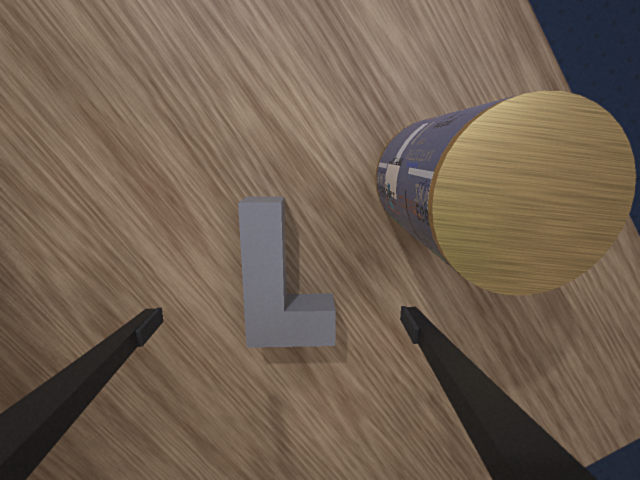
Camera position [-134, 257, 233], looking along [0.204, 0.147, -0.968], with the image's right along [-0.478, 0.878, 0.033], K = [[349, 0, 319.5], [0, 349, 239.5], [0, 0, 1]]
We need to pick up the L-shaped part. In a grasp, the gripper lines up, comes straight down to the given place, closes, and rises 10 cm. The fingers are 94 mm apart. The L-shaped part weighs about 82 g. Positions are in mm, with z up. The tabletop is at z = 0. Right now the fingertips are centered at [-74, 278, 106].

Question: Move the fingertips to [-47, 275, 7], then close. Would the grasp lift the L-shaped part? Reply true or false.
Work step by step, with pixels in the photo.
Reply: Open fingertips: [200, 278] and [338, 278]
Their height above the table: 7 mm
Way in: clear.
The fingers overlap it by 21 mm from their tips.
Width at the pads: 24 mm
Once gripped, the pads press on it head-on.
Weight: about 82 g
Center of mass: [277, 283], 7 mm horizontally from the middle of where it's gripped
The pads can hold that.
Answer: true
